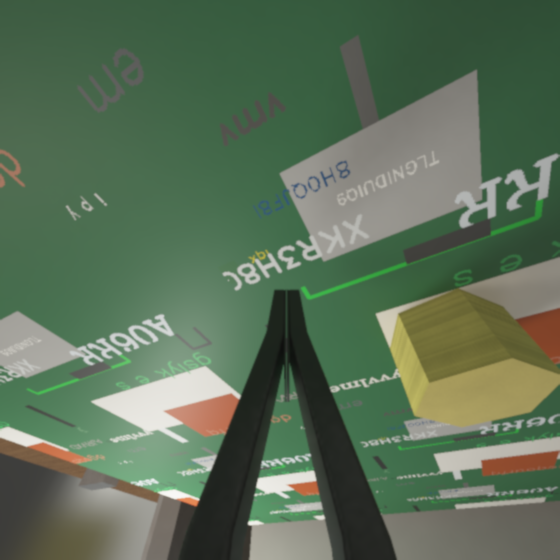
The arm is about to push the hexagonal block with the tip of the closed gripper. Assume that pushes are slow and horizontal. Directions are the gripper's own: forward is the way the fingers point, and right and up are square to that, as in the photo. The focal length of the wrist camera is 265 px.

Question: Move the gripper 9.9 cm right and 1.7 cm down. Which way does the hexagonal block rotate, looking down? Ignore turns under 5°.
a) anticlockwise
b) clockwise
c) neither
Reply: b

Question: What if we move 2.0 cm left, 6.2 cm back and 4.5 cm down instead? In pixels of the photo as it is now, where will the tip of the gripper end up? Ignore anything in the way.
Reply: (230, 515)

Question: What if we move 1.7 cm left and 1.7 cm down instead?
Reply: (250, 331)

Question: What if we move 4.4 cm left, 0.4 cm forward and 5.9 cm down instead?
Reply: (211, 373)

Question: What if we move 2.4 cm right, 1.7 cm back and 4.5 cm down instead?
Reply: (337, 396)
